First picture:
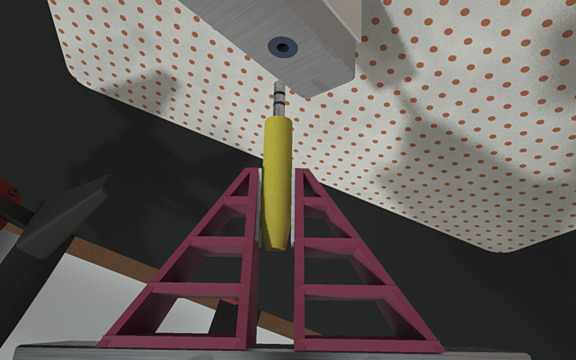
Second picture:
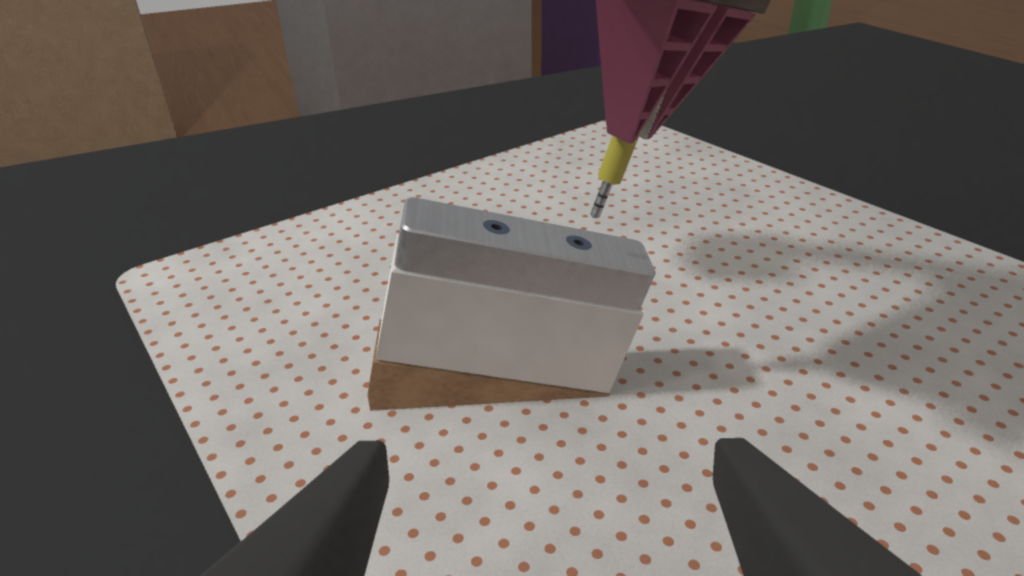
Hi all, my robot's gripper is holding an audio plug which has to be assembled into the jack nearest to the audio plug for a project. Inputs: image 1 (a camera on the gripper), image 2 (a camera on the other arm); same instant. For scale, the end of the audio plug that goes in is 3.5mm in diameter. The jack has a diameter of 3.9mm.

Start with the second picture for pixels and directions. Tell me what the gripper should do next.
Swing the audio plug's rear end 4 deg nearer to the camera, pivoting on its tip. Shift the audio plug 2.1 mm to the left and 0.8 mm further from the camera. Then push it straight in.
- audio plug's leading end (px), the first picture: [279, 82]
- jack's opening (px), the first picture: [282, 47]
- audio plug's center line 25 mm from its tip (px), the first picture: [277, 157]
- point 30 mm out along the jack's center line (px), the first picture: [273, 133]
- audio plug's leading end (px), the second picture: [594, 216]
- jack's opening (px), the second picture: [578, 242]
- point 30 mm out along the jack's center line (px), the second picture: [606, 163]
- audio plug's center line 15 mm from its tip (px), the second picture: [610, 176]
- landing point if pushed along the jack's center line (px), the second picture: [584, 245]
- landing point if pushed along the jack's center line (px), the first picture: [283, 52]
